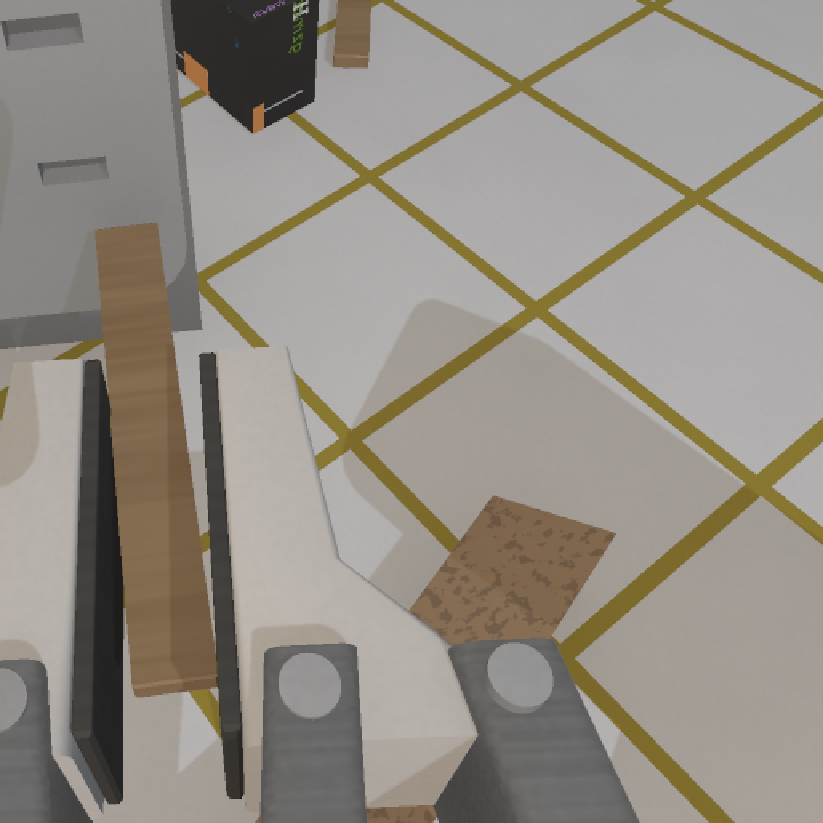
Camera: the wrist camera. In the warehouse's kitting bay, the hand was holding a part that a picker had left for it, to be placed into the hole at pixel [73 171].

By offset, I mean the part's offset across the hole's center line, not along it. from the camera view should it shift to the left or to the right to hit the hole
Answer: to the left
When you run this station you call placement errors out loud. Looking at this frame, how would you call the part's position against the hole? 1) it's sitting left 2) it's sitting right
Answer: 2
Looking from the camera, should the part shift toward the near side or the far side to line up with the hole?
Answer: Near side
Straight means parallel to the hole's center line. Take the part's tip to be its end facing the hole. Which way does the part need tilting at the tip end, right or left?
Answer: Right
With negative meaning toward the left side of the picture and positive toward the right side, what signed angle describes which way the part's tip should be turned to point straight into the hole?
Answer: +3°
